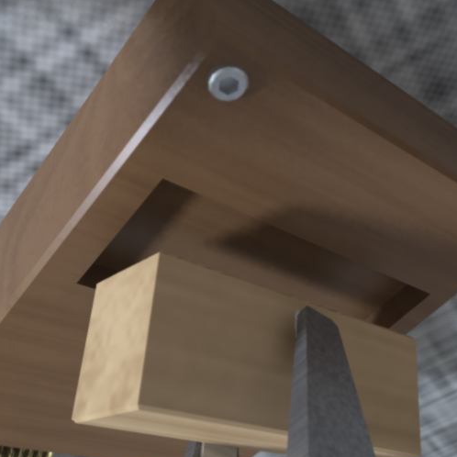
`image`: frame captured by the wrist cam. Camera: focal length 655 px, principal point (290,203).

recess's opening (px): (272,289)
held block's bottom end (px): (270,311)
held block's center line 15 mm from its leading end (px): (265,395)
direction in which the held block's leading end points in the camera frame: [0.04, -0.89, 0.46]
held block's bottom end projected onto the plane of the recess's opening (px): (262,281)

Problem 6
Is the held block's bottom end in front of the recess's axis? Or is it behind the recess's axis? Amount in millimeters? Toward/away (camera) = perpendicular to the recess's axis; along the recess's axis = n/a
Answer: 3.1 mm in front

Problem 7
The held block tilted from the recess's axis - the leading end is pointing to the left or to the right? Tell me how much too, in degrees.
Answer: 17 degrees right

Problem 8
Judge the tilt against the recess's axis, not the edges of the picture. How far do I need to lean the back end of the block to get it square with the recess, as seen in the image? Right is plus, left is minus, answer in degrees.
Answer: 17°

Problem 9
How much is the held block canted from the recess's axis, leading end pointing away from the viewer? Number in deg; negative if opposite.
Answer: -17
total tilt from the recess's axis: 24 degrees
